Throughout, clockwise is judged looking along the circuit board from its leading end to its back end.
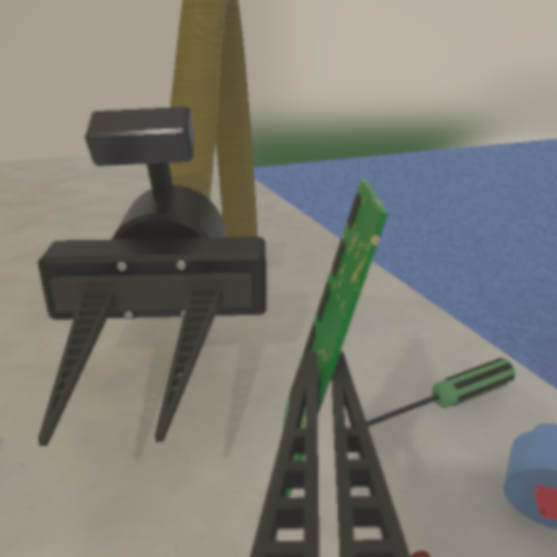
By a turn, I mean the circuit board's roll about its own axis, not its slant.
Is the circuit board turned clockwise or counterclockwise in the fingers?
Counterclockwise

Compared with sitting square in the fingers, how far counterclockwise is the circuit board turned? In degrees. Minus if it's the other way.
19
